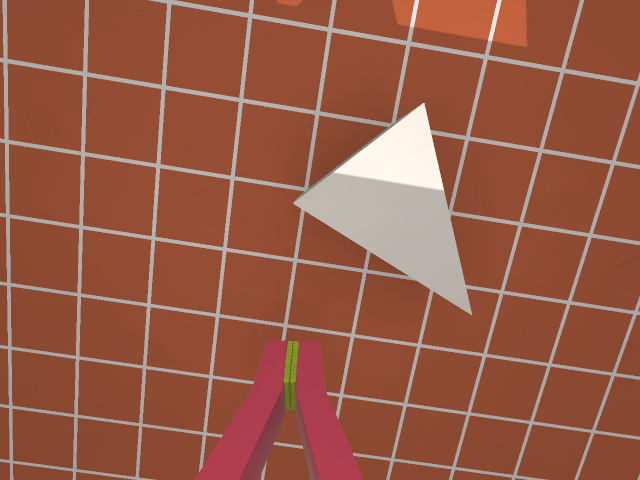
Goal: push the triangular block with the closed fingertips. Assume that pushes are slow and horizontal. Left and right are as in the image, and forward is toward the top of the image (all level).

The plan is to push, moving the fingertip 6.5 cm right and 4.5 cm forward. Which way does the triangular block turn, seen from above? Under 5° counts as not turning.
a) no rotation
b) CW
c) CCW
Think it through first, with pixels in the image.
The push goes from (293, 354) to (467, 243).
In the image, it goes mostly right.
The center of mass is at (387, 205).
The push's line passes below the center of mass.
Pushing right, below the center of mass, turns it counterclockwise.
Answer: c

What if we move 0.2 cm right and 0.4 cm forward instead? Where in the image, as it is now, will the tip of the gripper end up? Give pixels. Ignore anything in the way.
(298, 346)

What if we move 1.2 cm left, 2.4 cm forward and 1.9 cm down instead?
(269, 282)

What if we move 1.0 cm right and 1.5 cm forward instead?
(318, 319)
